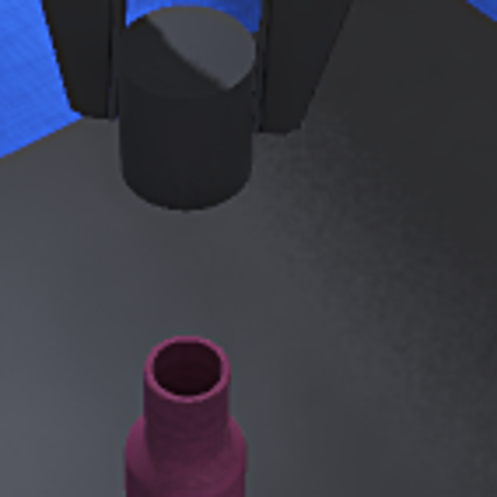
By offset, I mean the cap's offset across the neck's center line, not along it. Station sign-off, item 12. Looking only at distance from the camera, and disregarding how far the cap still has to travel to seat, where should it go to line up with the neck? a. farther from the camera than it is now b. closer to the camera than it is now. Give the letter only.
a

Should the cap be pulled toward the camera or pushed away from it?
pushed
